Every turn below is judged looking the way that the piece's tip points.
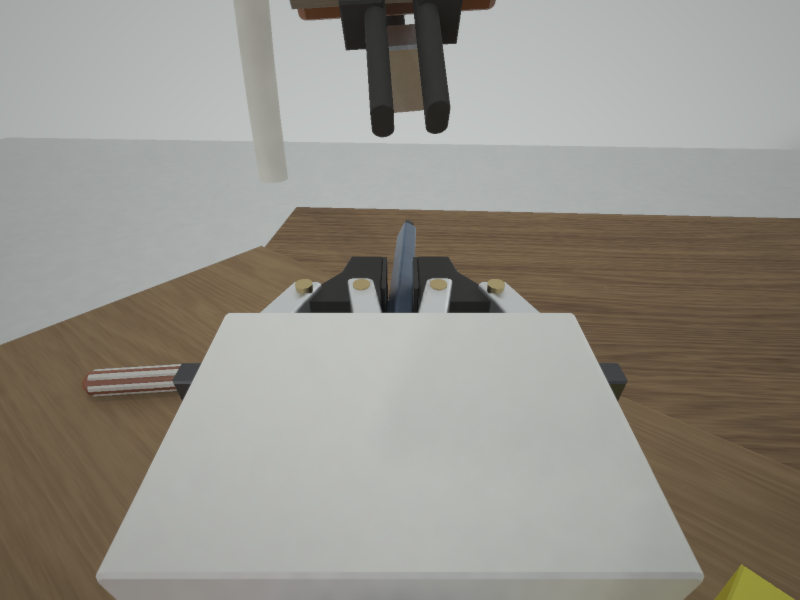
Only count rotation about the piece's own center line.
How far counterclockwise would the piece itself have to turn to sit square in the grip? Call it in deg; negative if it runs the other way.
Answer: 25.6
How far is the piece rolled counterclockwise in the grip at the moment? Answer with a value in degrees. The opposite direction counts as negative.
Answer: -25.6
